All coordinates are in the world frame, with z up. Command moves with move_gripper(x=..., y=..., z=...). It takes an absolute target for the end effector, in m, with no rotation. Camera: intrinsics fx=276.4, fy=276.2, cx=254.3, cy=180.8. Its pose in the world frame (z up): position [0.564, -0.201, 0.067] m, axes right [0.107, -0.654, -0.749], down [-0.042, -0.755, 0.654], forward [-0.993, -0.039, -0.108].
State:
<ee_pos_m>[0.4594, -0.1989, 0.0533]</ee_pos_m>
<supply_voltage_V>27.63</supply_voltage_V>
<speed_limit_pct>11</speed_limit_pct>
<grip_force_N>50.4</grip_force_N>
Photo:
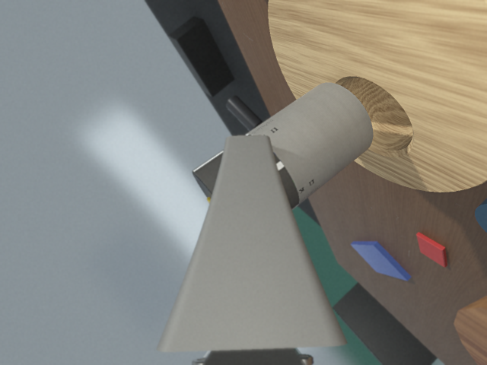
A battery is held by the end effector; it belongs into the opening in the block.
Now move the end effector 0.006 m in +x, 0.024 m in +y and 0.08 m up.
move_gripper(x=0.4654, y=-0.1749, z=0.1333)
